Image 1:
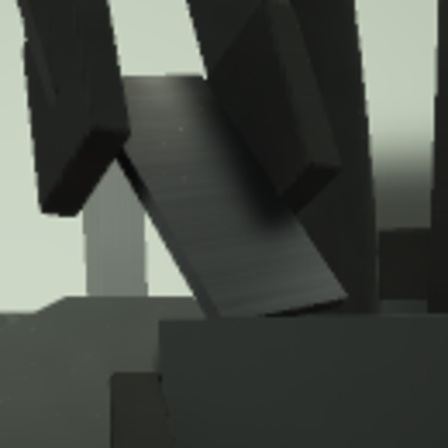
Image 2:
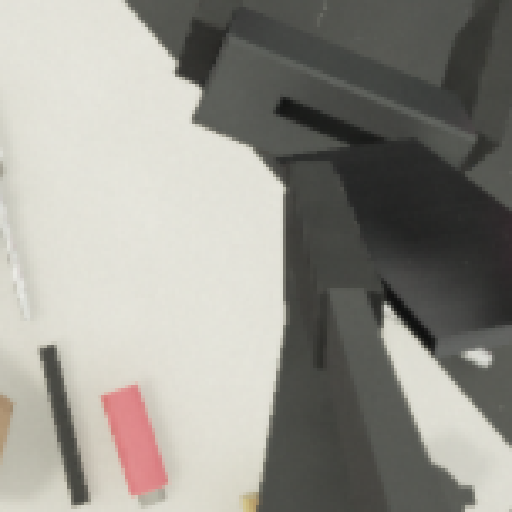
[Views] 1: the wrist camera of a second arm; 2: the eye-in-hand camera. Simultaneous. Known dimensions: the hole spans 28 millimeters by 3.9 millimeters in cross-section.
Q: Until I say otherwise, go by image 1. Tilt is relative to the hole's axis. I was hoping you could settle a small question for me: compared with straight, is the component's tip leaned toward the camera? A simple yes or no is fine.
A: No
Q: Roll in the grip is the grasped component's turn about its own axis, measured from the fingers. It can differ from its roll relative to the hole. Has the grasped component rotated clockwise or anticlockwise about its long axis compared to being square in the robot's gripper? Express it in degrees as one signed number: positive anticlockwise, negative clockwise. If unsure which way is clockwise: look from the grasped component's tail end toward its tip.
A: -0.5
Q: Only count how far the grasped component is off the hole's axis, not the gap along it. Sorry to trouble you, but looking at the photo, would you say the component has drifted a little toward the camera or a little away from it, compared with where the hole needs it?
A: away
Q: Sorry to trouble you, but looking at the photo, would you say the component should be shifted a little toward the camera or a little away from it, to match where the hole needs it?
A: toward
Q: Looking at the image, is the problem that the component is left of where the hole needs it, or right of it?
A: It's left of it.
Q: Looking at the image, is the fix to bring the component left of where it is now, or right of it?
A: The fix is to bring it right.
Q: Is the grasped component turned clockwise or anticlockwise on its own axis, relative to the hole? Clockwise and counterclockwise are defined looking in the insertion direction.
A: Anticlockwise
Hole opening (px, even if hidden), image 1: (294, 342)
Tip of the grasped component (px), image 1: (284, 315)
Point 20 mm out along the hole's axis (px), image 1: (279, 241)
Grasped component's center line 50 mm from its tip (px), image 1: (150, 98)
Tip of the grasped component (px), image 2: (344, 154)
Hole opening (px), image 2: (346, 133)
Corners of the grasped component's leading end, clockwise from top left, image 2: (274, 156), (413, 136), (412, 152), (273, 172)
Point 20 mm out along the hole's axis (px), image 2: (349, 174)
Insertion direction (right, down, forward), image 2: [0.20, -0.37, 0.91]
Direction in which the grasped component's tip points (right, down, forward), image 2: [-0.22, -0.41, 0.88]
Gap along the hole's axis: 6.2 mm
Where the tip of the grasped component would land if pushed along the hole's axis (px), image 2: (343, 142)
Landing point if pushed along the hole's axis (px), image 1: (289, 348)
